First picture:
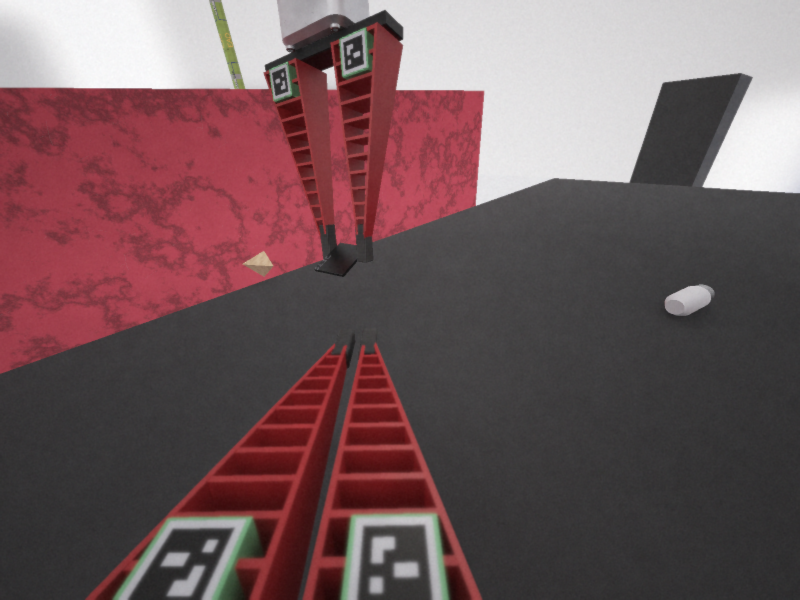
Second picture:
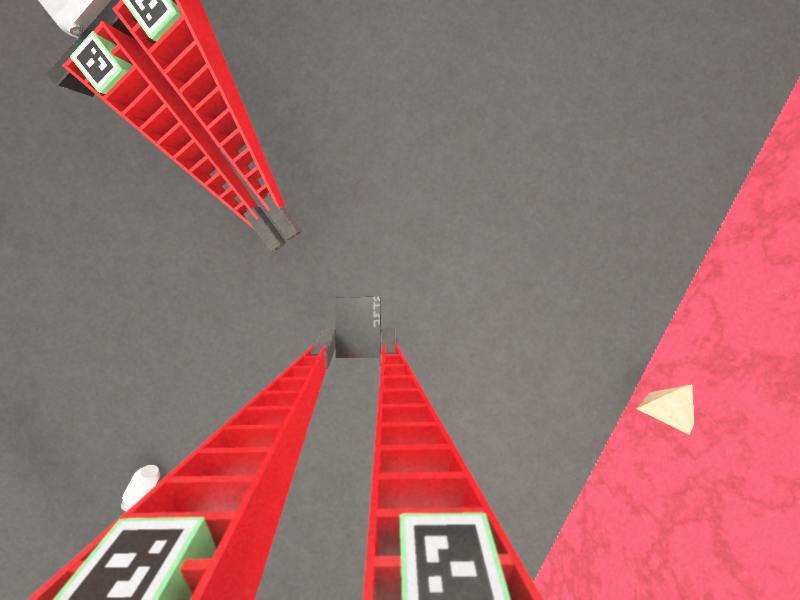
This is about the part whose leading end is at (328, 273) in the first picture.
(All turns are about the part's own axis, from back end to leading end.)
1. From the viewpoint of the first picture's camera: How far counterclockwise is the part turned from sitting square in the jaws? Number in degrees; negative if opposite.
-7
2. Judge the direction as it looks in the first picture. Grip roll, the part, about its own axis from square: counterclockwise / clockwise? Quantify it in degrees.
7° clockwise
